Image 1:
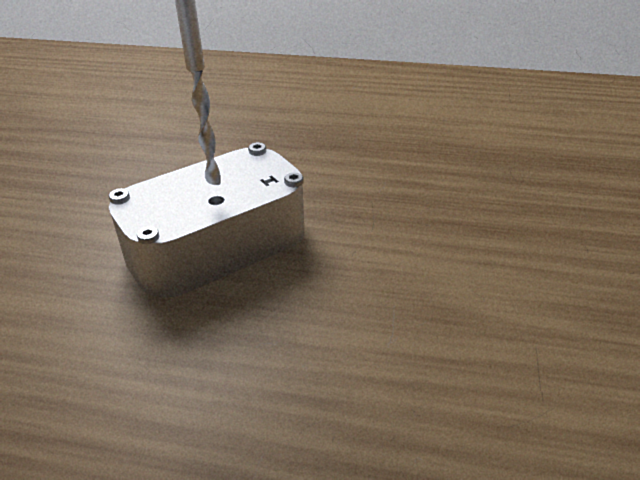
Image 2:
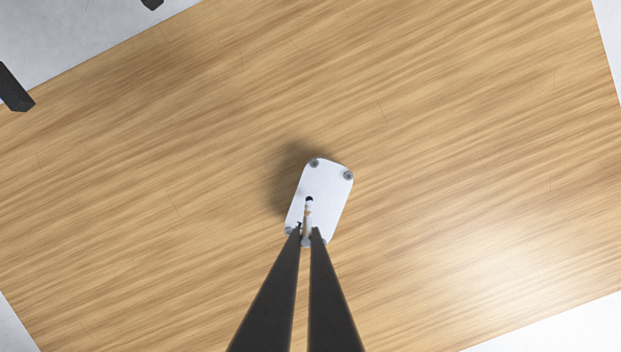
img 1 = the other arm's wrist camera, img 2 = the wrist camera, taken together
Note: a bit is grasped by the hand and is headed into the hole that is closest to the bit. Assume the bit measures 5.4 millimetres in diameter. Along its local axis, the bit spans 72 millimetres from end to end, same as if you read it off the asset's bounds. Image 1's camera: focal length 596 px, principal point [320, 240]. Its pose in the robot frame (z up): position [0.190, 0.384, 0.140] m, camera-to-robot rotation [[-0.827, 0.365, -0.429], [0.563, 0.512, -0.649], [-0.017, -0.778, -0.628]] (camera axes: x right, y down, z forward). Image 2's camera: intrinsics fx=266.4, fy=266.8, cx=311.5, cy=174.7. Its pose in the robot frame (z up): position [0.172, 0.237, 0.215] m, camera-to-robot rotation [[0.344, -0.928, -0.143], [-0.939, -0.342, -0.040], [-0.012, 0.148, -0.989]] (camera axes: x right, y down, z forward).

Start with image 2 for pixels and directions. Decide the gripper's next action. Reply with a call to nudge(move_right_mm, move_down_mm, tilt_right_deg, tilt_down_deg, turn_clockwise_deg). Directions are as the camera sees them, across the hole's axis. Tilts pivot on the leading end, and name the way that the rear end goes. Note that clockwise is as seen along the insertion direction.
nudge(0.0, -0.1, 0, 0, 0)
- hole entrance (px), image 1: [216, 200]
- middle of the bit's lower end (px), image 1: [213, 182]
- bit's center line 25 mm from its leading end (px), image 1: [203, 114]
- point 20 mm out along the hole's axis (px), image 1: [208, 149]
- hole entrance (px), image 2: [309, 199]
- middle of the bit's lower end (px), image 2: [308, 202]
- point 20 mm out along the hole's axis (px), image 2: [308, 207]
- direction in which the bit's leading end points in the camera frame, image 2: [0.01, -0.15, 0.99]
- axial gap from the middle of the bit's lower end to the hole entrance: 7 mm
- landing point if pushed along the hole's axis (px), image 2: [309, 199]
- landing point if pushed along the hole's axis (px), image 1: [216, 200]
